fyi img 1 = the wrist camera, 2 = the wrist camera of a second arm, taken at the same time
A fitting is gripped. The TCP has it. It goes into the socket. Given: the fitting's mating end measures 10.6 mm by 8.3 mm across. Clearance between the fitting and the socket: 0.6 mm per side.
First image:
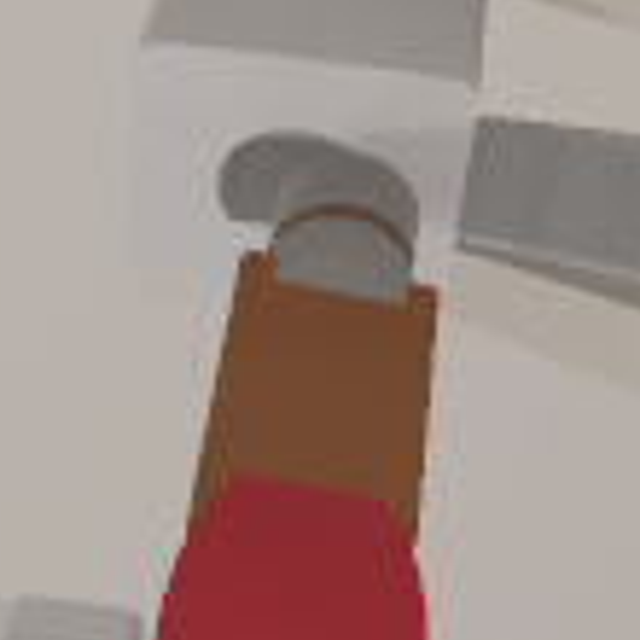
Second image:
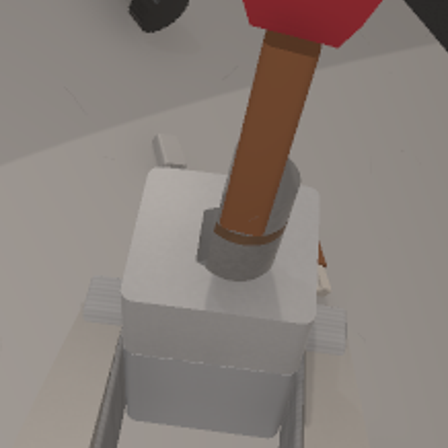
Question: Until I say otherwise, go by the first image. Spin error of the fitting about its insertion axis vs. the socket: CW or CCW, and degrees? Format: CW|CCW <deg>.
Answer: CW 4.9
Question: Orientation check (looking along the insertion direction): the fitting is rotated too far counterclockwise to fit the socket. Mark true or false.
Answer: False
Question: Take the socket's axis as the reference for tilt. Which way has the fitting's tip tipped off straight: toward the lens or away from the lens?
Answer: Away from the lens, by 4.5°.
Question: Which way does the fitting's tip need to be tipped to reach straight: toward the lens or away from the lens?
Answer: Toward the lens, by 4.5°.
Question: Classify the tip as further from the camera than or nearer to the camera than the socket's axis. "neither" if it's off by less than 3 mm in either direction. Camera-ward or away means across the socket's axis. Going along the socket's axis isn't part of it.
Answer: neither
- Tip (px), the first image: [348, 207]
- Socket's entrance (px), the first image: [294, 191]
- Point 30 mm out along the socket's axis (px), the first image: [246, 470]
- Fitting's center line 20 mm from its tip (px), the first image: [324, 372]
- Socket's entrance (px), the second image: [226, 238]
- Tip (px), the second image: [234, 250]
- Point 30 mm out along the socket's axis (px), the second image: [251, 55]
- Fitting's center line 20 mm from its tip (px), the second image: [265, 135]
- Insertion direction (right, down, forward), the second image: [-0.06, 0.49, 0.87]
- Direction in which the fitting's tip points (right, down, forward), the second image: [-0.14, 0.48, 0.87]
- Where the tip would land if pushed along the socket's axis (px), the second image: [232, 263]
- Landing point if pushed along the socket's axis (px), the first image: [351, 187]
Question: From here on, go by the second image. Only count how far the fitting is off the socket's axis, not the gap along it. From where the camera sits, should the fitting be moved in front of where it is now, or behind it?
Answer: behind
